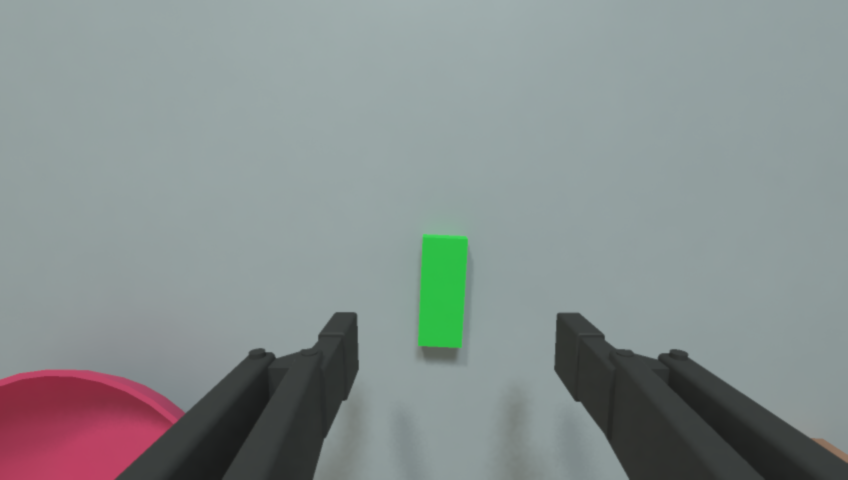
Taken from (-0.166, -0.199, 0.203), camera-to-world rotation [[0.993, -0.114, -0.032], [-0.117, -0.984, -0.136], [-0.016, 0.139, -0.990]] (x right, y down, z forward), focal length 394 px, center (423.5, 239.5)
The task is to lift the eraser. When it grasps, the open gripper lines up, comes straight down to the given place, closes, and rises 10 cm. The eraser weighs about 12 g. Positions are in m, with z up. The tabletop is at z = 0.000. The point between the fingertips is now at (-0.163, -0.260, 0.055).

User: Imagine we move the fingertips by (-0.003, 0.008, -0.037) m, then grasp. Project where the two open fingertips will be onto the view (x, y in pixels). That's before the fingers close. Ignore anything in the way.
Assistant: (363, 295) and (522, 295)

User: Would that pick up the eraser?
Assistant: No.
